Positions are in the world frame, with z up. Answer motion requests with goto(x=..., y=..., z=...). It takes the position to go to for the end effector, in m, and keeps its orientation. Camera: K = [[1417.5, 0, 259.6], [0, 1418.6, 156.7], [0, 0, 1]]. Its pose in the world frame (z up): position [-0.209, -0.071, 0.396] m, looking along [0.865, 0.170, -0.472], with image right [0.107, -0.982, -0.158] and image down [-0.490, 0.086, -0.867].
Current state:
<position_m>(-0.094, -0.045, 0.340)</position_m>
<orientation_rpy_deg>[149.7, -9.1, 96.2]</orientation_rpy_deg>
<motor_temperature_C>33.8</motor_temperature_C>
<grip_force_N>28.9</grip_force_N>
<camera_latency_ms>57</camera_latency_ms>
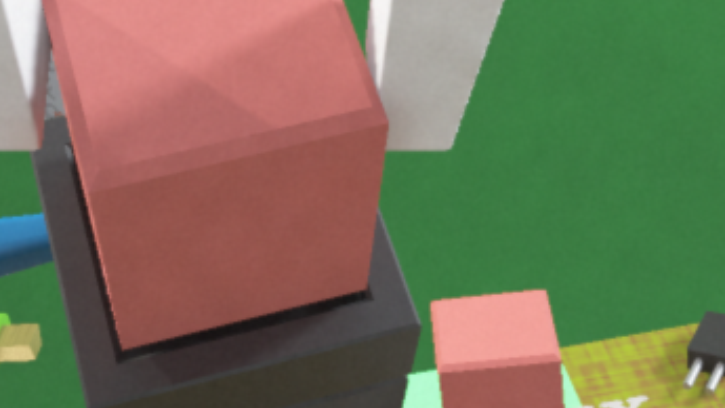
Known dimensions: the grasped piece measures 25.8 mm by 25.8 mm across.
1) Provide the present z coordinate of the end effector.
0.340
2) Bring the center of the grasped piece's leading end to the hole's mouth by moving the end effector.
goto(x=-0.094, y=-0.045, z=0.340)
